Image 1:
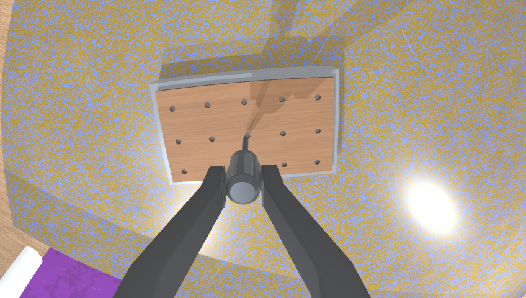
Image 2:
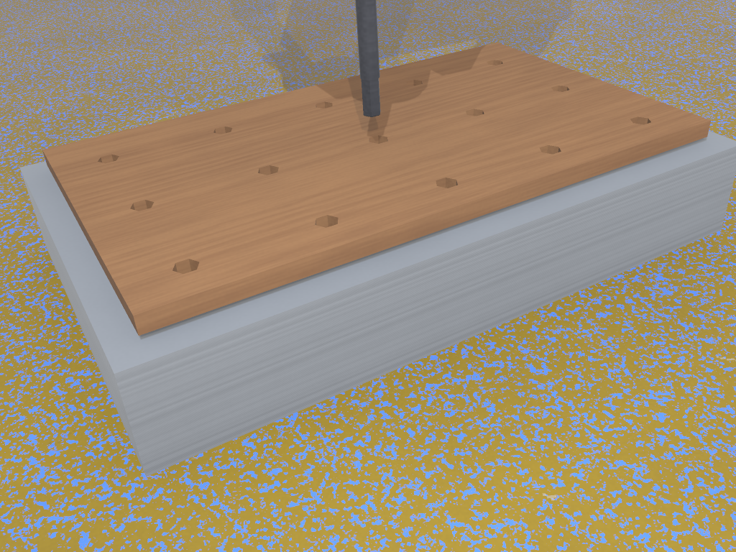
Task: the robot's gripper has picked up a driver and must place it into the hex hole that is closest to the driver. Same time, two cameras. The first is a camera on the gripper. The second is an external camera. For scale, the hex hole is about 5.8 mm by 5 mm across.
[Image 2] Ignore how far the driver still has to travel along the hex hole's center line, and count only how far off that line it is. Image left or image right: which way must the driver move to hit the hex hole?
Image right
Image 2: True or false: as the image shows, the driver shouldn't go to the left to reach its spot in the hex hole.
True
